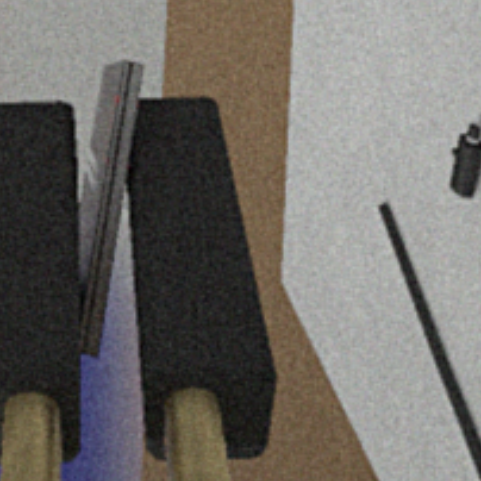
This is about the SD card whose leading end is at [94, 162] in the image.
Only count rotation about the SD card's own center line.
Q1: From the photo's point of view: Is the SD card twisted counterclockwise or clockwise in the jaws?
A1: Clockwise
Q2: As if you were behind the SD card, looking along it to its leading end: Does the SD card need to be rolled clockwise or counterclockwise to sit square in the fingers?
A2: Counterclockwise
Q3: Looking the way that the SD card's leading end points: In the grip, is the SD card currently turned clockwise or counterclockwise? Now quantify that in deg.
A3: Clockwise, 14°
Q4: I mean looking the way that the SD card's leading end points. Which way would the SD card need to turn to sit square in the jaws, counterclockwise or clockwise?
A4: Counterclockwise
